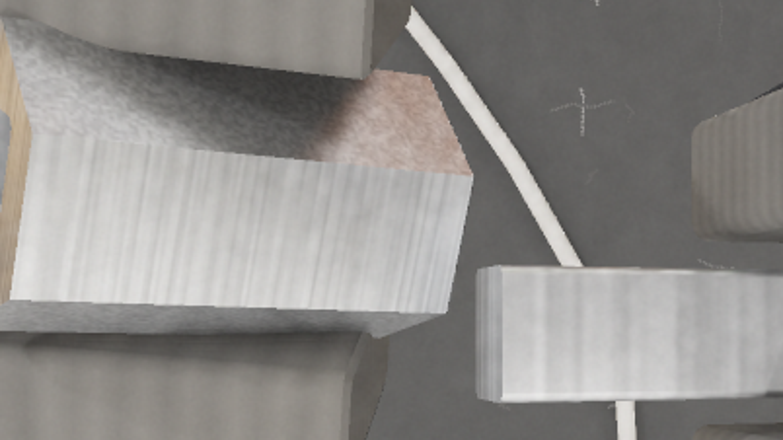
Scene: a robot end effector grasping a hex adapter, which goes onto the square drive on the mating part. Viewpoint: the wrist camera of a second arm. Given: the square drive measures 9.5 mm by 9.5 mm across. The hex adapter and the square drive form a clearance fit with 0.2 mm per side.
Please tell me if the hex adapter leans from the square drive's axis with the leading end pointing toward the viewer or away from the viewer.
away

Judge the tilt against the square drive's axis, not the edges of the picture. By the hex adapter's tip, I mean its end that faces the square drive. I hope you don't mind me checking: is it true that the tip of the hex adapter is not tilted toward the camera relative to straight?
Yes

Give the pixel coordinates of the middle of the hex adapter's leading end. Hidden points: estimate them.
x=407, y=210

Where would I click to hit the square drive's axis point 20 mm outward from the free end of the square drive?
x=183, y=334

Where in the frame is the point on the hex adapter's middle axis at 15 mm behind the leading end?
x=206, y=194

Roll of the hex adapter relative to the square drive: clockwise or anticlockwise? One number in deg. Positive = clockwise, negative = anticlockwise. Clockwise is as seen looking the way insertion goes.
19

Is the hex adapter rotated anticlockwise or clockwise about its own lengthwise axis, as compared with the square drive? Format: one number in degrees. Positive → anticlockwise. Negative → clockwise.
-19

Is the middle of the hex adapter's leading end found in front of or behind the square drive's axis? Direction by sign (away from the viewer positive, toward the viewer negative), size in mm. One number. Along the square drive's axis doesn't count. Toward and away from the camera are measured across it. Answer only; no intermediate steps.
9.1

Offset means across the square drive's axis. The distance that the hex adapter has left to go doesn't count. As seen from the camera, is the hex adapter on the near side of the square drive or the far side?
far

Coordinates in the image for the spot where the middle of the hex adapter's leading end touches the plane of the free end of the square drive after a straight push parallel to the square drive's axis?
x=466, y=211

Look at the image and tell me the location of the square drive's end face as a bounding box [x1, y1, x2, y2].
[476, 264, 502, 403]

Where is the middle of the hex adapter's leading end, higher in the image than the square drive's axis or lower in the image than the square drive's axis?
higher

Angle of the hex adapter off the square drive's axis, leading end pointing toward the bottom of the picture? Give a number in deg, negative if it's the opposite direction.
2

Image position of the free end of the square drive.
x=488, y=333

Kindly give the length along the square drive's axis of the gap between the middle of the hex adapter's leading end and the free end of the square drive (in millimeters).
4.4
